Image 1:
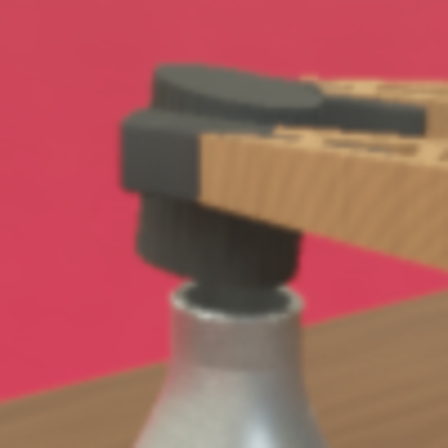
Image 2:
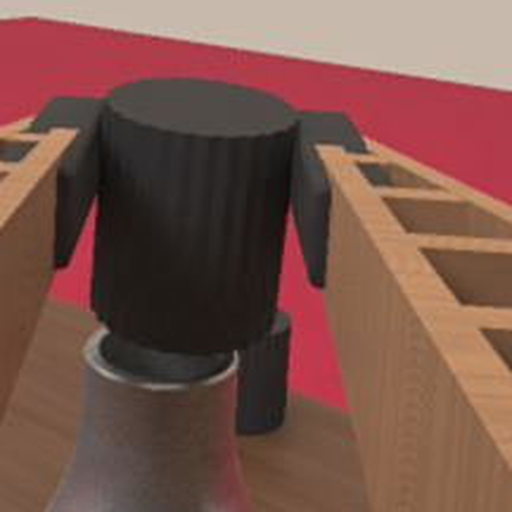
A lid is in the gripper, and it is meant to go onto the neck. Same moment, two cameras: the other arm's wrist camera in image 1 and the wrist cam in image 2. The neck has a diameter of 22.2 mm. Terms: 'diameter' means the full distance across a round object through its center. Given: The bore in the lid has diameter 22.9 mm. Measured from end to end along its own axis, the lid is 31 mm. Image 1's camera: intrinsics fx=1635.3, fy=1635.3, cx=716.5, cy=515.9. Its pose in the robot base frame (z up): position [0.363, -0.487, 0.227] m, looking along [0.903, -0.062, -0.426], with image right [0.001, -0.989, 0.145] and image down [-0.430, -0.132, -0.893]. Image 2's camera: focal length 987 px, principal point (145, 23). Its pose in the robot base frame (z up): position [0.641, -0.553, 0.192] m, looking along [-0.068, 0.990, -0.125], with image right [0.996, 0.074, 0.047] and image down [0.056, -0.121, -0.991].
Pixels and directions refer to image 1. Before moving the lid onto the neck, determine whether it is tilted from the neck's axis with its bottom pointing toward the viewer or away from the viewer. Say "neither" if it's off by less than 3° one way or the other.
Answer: neither

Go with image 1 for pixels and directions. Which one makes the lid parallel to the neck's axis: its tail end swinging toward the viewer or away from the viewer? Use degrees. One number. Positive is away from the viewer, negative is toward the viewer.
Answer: -1

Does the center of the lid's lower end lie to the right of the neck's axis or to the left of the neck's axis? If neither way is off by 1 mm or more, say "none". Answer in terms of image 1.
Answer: Left

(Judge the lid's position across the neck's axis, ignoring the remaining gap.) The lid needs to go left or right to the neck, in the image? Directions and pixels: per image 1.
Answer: Right

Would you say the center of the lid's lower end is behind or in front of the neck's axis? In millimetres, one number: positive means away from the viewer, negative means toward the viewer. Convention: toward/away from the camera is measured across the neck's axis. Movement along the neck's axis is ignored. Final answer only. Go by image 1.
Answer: 4

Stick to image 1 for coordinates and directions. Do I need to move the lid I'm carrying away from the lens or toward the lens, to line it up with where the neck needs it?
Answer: I need to move it toward the lens.

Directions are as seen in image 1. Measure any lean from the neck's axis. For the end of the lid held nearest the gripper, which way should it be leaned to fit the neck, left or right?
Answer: left

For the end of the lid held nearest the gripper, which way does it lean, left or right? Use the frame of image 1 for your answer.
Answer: right
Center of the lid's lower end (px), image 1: (217, 262)
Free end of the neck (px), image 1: (238, 296)
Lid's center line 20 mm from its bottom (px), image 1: (231, 149)
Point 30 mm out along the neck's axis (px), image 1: (241, 125)
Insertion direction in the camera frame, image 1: [-0.15, 0.89, 0.43]
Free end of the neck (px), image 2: (161, 348)
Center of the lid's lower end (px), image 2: (182, 305)
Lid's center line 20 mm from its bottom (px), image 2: (194, 177)
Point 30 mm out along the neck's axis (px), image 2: (171, 144)
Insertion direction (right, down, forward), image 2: [-0.05, 0.99, 0.12]
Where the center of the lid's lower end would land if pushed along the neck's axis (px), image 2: (180, 337)
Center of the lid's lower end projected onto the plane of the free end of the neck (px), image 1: (216, 288)
